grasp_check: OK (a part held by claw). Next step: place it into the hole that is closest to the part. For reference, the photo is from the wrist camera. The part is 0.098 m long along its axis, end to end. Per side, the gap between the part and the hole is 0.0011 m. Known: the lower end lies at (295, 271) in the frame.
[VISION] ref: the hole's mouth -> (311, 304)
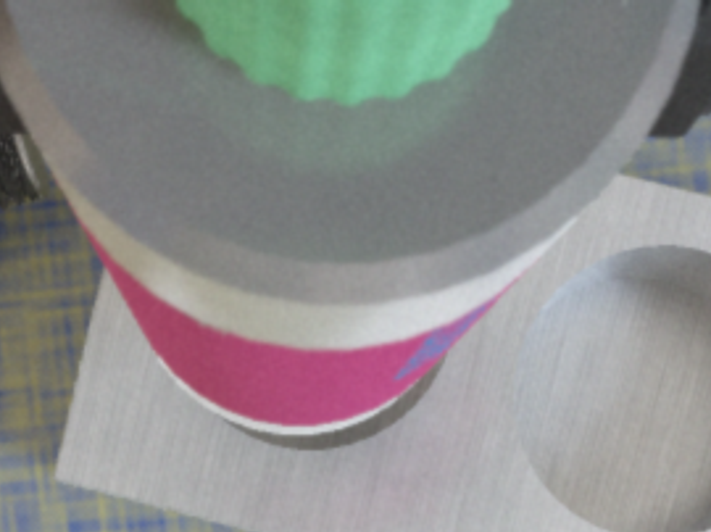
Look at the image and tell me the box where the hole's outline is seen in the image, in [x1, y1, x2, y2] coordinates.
[169, 157, 455, 449]
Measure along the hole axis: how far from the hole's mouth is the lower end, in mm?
Hard to tell when looking along the axis: roughly 11 to 30 mm. A look from the side would help.
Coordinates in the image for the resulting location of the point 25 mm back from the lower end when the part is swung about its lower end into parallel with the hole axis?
(284, 212)
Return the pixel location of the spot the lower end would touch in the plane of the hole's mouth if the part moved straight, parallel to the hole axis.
(304, 316)
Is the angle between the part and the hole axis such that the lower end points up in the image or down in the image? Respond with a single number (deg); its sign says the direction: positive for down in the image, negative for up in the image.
-1.2
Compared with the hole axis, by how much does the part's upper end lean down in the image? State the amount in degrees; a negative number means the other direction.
1.2
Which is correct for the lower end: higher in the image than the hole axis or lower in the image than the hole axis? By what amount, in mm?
lower, 1.9 mm
